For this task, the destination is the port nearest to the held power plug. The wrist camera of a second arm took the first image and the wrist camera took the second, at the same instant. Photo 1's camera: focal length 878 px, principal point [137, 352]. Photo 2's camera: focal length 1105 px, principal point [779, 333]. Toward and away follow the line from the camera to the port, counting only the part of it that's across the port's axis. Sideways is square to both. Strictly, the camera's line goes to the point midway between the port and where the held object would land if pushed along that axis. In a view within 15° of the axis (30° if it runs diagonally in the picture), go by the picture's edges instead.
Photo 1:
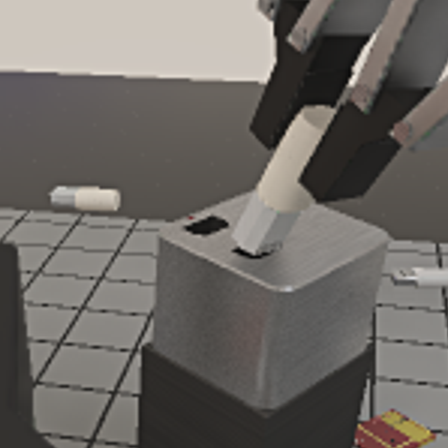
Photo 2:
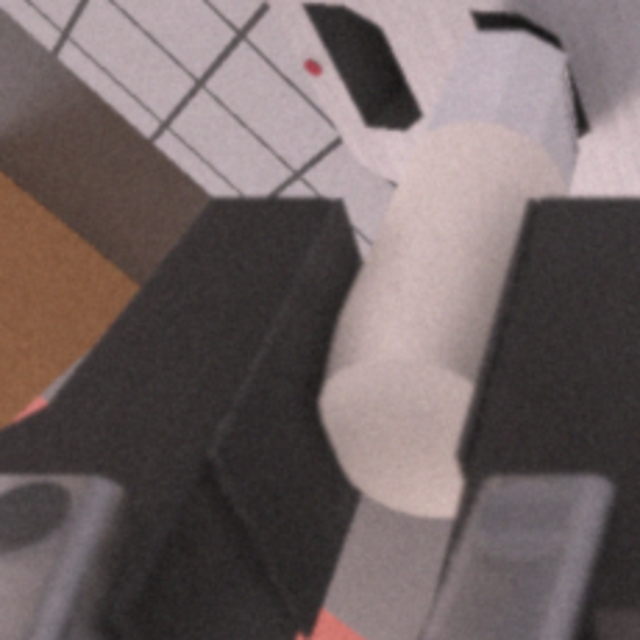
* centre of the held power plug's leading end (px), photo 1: [257, 243]
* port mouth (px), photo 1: [258, 248]
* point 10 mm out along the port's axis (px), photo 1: [262, 218]
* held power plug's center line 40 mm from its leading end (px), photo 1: [319, 133]
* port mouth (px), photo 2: [535, 82]
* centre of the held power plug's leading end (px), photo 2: [528, 102]
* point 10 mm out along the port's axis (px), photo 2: [485, 144]
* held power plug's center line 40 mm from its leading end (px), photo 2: [434, 395]
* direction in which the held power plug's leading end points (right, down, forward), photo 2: [0.00, -0.68, 0.74]
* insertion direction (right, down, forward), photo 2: [0.34, -0.72, 0.61]
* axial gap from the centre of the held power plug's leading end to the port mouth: 2.1 mm
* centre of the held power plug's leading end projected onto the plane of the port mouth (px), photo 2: [538, 89]
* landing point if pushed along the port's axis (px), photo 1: [256, 249]
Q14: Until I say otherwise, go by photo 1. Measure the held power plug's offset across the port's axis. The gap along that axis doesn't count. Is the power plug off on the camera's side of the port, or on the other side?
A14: the camera's side
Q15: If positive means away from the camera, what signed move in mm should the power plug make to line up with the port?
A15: +0.7 mm
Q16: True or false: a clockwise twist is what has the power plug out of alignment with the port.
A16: True
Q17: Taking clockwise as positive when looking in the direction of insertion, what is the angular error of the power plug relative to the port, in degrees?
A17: 9°
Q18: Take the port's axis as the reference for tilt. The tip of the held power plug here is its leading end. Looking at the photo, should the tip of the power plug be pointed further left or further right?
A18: It should be pointed further right.
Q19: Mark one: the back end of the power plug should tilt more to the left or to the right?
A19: left
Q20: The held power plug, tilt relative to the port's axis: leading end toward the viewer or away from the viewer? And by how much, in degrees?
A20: away, 10°
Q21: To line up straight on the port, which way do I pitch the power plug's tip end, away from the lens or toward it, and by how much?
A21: Toward the lens, 10°
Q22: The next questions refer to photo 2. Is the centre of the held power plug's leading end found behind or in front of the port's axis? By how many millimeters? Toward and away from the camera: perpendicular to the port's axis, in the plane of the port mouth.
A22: behind, 0.6 mm
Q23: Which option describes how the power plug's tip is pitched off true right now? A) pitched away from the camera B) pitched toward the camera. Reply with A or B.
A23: A
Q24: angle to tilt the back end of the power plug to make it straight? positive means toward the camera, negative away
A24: -18°
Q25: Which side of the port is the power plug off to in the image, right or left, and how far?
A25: Right, 0.6 mm
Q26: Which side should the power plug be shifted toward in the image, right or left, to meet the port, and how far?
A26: Left, 0.6 mm
